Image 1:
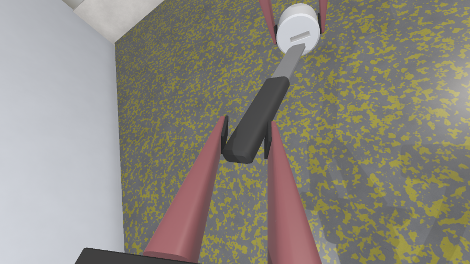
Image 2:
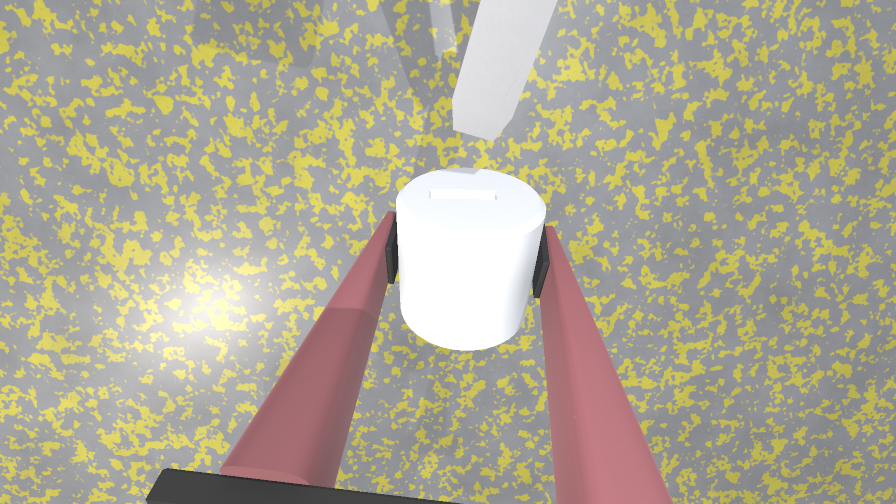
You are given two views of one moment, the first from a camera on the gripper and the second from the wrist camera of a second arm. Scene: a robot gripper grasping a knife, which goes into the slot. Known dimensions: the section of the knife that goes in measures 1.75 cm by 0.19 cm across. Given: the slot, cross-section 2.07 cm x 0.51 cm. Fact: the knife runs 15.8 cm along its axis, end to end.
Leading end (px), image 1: (298, 44)
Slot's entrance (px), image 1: (299, 37)
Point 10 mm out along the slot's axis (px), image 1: (300, 40)
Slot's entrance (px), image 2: (464, 194)
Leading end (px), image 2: (473, 135)
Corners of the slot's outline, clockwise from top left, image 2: (430, 189), (495, 191), (497, 198), (430, 197)
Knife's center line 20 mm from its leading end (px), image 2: (497, 62)
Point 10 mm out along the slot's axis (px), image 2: (465, 164)
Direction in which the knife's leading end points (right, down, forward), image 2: [-0.28, 0.77, 0.57]
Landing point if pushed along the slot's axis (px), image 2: (468, 193)
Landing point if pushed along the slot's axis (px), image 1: (298, 38)

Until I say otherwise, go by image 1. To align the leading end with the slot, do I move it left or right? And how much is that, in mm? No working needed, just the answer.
1.4 mm right

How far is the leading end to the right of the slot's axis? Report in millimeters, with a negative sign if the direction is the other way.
-1.4

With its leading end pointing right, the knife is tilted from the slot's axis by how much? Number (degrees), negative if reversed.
14

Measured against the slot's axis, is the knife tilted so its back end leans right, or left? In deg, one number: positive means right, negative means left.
-14

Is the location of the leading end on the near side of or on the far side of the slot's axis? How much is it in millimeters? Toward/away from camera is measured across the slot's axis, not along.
1.0 mm to the far side

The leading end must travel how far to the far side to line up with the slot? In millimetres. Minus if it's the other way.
-1.0

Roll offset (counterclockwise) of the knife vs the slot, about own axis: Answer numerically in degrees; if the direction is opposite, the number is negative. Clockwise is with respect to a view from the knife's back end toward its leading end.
-2

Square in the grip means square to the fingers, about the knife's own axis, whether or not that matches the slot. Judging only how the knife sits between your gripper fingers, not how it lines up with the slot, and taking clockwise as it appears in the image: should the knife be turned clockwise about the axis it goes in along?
Yes

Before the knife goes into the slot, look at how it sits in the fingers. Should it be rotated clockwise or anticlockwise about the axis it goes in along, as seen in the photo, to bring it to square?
It should be rotated clockwise.

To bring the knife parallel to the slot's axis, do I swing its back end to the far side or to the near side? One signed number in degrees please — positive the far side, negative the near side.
-1

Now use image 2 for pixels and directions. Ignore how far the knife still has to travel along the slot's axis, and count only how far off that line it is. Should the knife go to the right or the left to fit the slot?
It should go to the left.

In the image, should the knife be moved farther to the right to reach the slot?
No
